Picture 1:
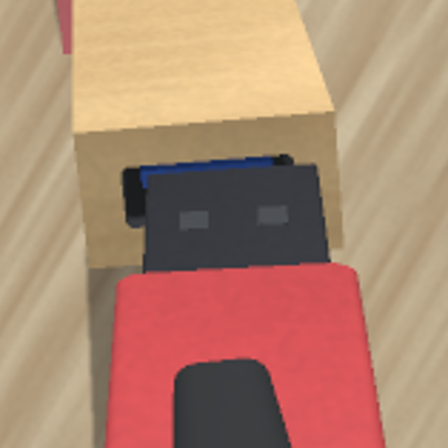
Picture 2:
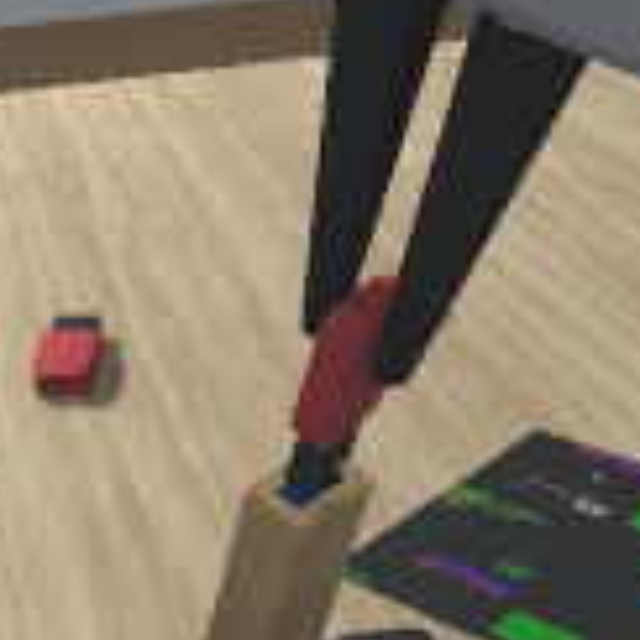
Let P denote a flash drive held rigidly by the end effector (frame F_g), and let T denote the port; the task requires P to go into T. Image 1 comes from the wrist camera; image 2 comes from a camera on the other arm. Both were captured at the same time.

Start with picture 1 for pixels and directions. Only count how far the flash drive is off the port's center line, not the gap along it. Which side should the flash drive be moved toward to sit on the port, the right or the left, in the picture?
left
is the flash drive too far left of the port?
no
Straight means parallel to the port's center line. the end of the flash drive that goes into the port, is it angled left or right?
right
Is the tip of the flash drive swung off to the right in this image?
Yes.
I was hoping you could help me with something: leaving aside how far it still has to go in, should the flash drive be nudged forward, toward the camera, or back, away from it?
back
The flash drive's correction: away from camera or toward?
Away from the camera.
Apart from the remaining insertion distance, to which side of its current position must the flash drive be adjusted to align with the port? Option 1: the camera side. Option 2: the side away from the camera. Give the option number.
2
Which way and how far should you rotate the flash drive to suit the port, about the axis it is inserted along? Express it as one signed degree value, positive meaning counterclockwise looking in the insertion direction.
-2°
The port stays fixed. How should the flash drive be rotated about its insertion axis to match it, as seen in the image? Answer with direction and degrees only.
clockwise 2 degrees
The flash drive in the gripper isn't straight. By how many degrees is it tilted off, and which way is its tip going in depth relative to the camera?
4°, tip toward the camera
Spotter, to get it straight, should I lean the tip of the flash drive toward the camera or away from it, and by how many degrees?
Away from the camera, 4°
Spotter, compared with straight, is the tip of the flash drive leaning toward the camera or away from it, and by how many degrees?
Toward the camera, 4°
